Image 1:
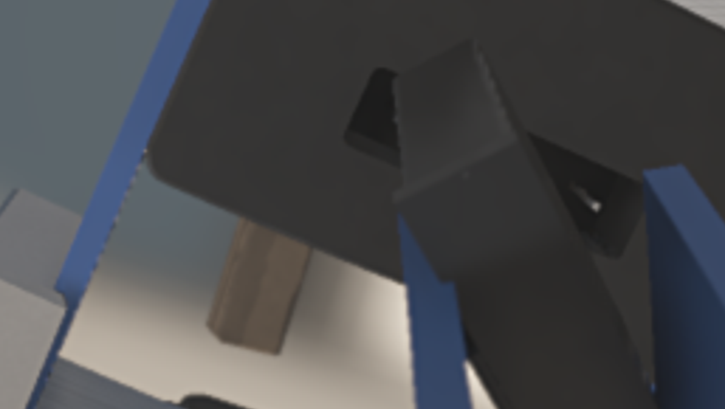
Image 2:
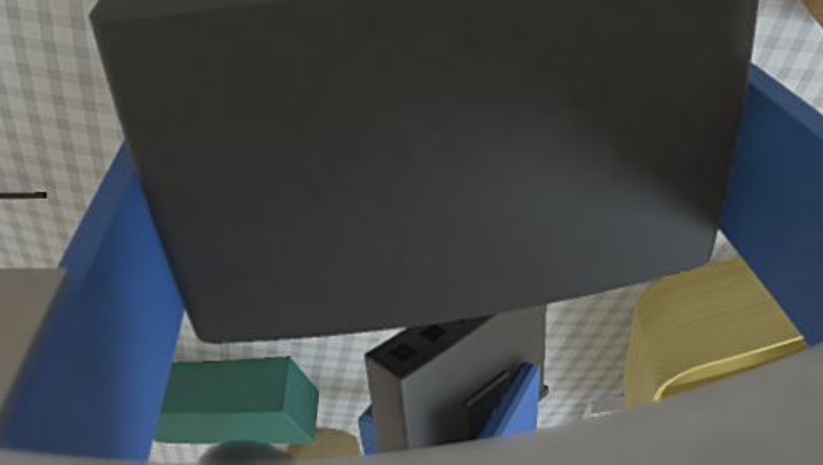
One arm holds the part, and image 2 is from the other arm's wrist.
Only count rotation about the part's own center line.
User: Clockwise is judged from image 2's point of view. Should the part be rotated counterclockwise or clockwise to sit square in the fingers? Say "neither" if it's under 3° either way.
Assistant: Counterclockwise
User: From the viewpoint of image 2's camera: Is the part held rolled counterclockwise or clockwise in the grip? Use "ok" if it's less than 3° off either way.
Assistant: Clockwise
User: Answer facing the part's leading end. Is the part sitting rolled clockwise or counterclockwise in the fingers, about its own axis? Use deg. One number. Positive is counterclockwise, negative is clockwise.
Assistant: -20
